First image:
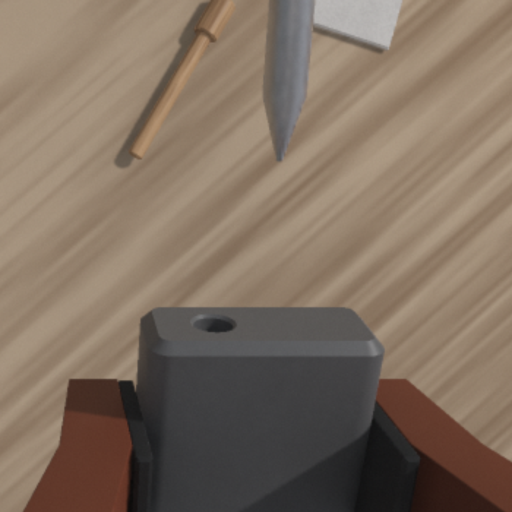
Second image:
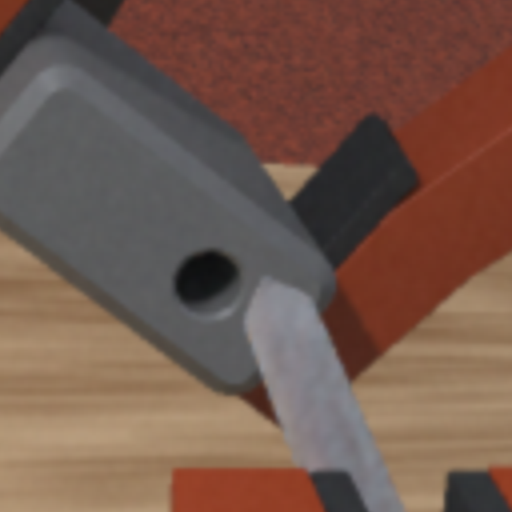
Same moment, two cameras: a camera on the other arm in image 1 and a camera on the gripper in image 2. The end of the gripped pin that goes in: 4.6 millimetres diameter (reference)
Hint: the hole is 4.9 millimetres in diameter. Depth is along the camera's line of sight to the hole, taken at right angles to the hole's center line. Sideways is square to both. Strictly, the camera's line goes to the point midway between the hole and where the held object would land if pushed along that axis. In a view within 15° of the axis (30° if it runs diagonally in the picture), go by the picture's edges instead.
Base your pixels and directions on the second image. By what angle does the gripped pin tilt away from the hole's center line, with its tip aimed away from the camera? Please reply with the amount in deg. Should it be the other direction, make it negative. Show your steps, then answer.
Tip at (265, 281)
20 mm back along its center line: (314, 403)
If it were straight, that would be at (324, 381)
The difference has a component of 14.9 px away from the camera
At about 15.68 px/mm, that's 14.9 / 15.68 = 1.0 mm
Its tail end leans asin(1.0 / 20) = 3° that way, so its tip points towards the camera
Final answer: -3
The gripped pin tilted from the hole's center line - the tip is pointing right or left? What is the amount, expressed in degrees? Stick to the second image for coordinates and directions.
Right, 3°
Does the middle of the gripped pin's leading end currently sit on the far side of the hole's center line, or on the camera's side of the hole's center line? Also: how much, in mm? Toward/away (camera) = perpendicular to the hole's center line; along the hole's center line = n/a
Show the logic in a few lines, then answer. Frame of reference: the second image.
The second image: tip at (265, 281), hole at (209, 285)
The first image: tip at (279, 160), hole at (213, 323)
Let g be the gap along the axis, d the offset away from the second image's camera, and s the offset to the right in the second image
s ≈ 3.5 mm
In the second image it looks 1.5 mm out along the axis: 0.33 g + 0.94 d - 0.03 s = 1.5
In the first image it looks 18.2 mm out along the axis: 0.92 g + 0.07 d - 0.39 s = 18.2
Solving: g = 21.7 mm, d = -5.9 mm
Final answer: Camera's side, 5.9 mm
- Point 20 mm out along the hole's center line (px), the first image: (228, 163)
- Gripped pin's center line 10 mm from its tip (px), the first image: (286, 65)
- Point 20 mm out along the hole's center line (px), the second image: (254, 372)
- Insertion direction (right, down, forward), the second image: [0.02, -0.36, 0.93]
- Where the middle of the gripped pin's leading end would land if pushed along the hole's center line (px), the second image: (214, 195)
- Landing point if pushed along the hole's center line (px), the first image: (257, 341)
